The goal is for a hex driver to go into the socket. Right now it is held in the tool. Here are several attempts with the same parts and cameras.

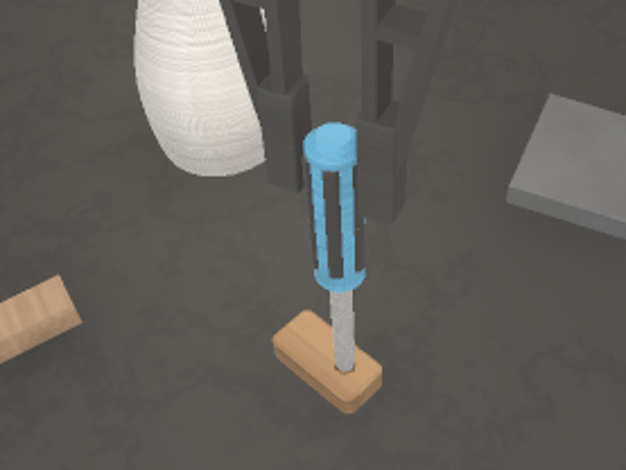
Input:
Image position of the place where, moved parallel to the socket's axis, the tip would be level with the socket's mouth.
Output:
(345, 365)
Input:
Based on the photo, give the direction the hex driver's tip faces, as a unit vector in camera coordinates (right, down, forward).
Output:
[-0.06, 0.72, 0.69]
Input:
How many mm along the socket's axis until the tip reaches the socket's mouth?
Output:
1 mm

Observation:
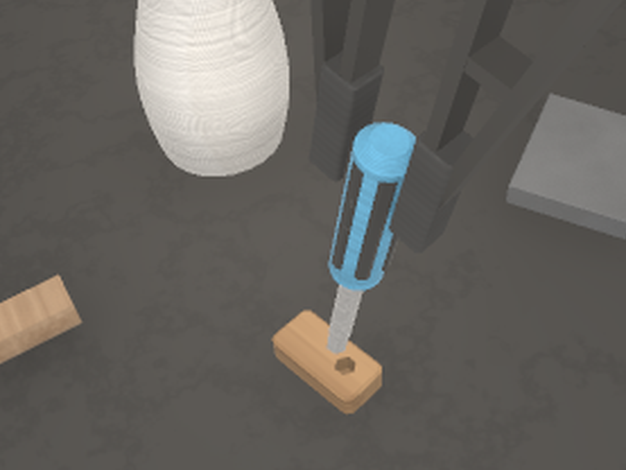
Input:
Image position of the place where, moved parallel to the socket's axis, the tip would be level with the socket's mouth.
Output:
(338, 373)
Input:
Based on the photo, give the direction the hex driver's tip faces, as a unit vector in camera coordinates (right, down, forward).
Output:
[-0.21, 0.61, 0.77]
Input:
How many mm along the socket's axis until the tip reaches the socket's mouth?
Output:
18 mm

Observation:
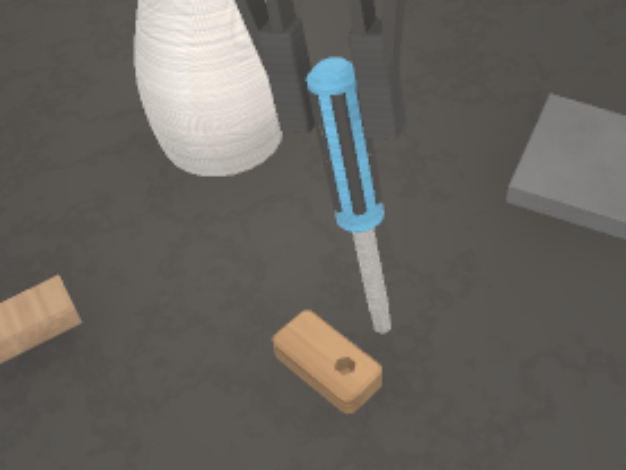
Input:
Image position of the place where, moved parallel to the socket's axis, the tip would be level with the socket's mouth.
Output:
(383, 328)
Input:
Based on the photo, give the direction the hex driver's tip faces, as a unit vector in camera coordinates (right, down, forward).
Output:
[0.09, 0.81, 0.59]
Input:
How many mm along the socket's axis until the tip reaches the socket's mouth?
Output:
1 mm

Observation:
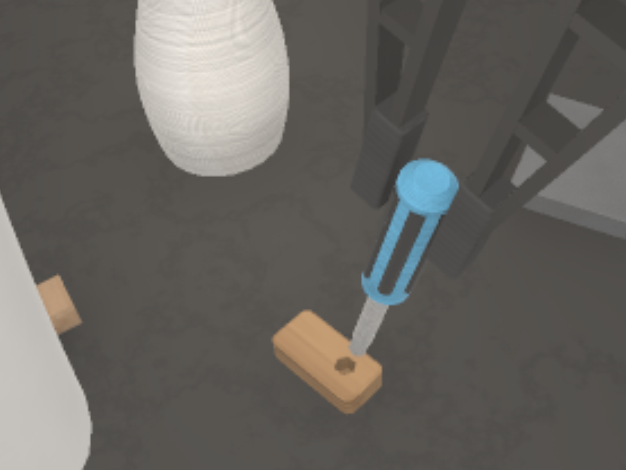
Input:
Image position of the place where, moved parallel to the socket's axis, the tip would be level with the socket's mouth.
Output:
(358, 352)
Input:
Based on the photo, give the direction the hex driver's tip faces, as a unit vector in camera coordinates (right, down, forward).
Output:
[-0.25, 0.58, 0.78]
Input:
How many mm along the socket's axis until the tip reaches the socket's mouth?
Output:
3 mm

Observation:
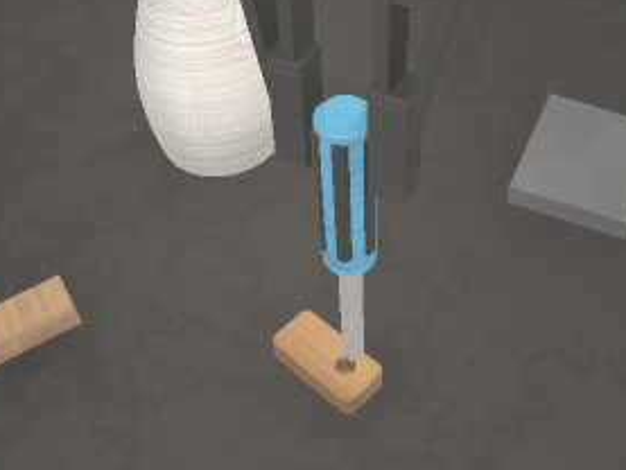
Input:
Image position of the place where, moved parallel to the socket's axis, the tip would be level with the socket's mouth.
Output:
(354, 372)
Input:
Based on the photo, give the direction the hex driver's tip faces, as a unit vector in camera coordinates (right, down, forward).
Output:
[-0.06, 0.72, 0.69]
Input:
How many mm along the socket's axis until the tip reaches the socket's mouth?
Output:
12 mm

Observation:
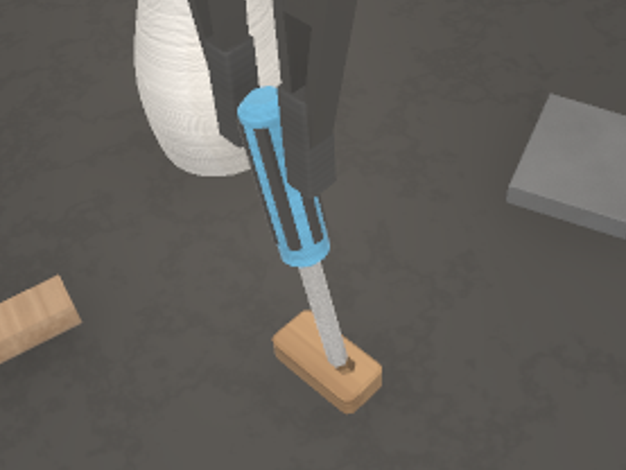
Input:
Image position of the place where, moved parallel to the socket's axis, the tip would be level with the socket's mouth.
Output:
(338, 366)
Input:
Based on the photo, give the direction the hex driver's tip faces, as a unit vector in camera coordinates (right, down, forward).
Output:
[0.10, 0.80, 0.59]
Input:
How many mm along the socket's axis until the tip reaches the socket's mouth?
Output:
4 mm

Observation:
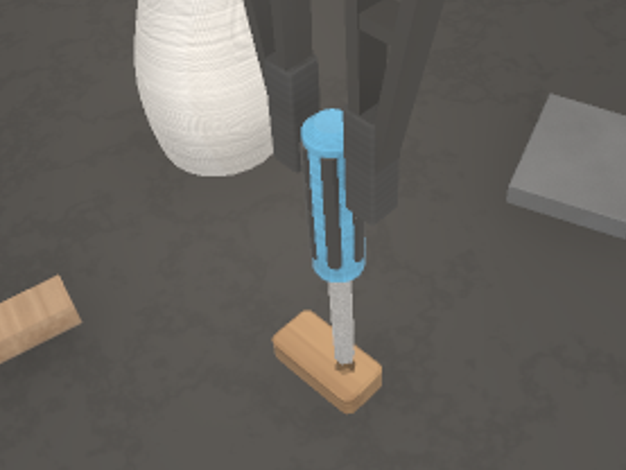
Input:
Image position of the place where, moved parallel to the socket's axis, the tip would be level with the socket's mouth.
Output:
(345, 365)
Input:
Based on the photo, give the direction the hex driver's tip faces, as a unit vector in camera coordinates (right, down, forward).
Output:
[-0.06, 0.72, 0.69]
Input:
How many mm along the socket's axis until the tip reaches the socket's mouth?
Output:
5 mm

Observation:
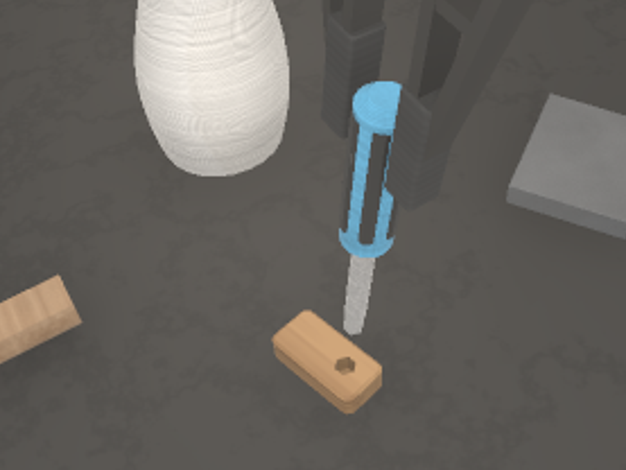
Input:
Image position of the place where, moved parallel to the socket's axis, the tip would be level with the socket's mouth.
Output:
(354, 357)
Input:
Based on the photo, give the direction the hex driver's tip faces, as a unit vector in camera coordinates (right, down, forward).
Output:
[-0.16, 0.65, 0.74]
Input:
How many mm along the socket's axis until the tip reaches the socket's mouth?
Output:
19 mm
